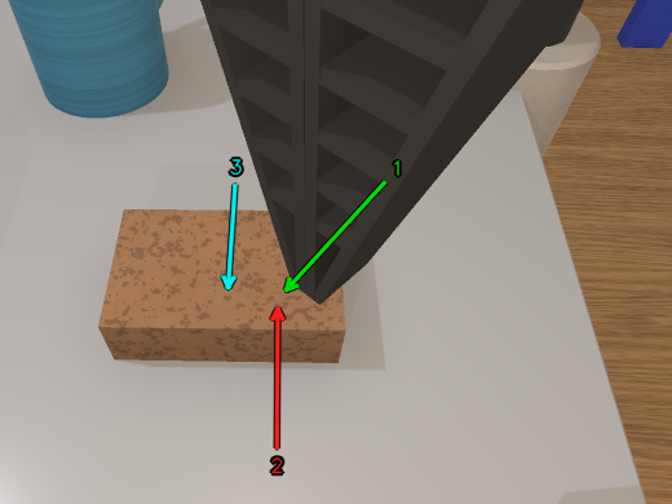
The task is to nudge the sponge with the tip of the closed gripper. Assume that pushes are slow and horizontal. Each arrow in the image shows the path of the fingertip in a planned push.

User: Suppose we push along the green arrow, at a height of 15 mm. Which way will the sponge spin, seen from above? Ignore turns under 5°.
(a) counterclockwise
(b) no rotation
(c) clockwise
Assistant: c
